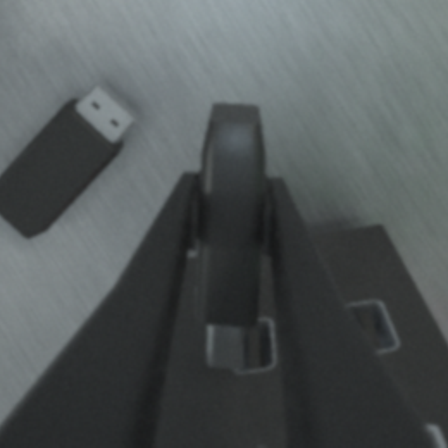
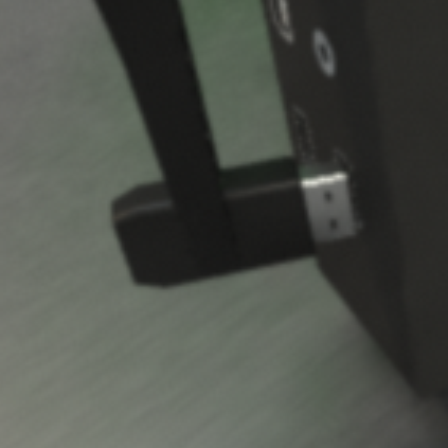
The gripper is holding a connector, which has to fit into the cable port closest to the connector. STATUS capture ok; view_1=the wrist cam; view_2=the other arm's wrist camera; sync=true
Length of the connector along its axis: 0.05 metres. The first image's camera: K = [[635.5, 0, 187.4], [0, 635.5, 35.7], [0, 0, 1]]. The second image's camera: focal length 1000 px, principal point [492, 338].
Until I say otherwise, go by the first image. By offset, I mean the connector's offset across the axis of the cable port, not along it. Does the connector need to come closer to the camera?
No.
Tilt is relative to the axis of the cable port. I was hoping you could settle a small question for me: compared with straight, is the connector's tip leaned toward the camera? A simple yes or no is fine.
No
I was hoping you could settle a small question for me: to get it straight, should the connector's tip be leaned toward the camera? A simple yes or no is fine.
Yes
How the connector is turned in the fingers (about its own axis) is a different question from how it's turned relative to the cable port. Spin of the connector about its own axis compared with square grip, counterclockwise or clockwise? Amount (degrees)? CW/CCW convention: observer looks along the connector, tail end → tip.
0°
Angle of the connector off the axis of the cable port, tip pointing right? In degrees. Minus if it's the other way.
-14
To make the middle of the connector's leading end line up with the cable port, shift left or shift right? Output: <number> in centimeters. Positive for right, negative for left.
0.58
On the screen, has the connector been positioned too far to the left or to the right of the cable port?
It has been positioned too far to the left.
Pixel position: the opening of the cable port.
[253, 344]
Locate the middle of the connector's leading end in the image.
[225, 344]
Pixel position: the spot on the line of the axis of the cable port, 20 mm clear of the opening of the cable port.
[233, 256]
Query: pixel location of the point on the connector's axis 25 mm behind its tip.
[230, 231]
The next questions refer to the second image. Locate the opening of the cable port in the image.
[347, 189]
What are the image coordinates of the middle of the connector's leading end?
[348, 197]
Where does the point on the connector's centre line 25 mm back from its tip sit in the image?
[238, 219]
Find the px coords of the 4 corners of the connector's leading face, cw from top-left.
[340, 157], [346, 174], [357, 236], [351, 219]
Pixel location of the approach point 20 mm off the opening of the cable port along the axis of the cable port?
[267, 218]
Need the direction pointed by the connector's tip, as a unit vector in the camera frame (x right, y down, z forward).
[0.96, -0.23, 0.18]
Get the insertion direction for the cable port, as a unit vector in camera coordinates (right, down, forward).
[0.86, -0.38, 0.35]
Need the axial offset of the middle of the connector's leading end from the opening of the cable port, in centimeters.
0.21 cm
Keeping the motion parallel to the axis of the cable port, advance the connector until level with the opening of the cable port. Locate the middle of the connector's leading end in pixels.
[357, 194]
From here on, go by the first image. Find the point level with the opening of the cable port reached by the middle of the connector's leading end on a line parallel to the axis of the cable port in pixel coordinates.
[227, 353]
